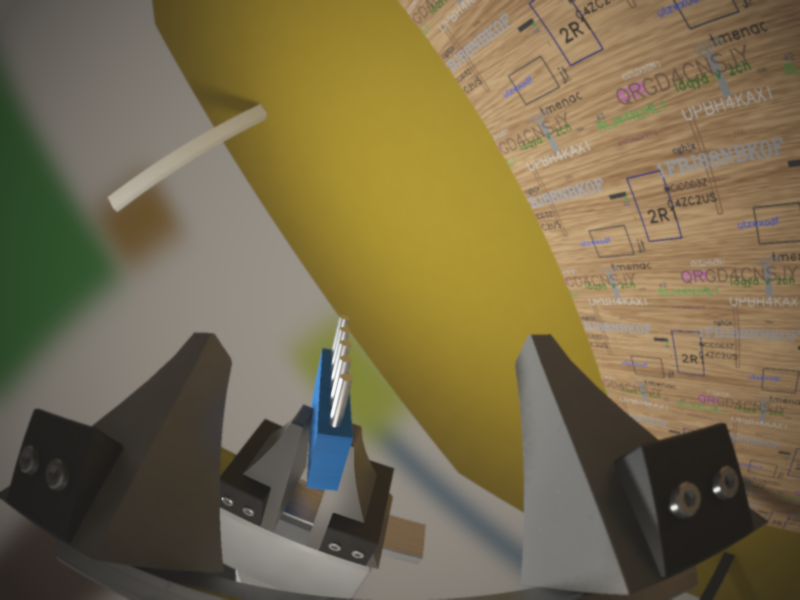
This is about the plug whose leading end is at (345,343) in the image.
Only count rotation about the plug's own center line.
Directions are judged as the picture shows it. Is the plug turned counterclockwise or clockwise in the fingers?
counterclockwise

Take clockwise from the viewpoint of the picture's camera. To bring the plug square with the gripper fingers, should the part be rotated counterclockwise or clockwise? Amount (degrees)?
17° clockwise

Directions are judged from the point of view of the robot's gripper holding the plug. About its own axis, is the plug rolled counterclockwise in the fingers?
no

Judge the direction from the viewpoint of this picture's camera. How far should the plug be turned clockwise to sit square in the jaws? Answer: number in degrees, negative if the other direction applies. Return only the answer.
17
